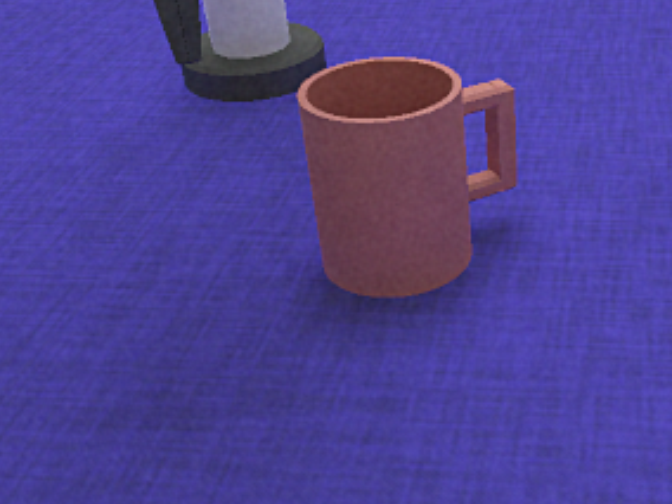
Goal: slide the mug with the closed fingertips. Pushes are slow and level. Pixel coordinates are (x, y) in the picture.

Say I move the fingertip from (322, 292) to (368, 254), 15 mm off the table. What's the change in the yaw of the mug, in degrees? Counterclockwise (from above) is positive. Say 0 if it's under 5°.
0
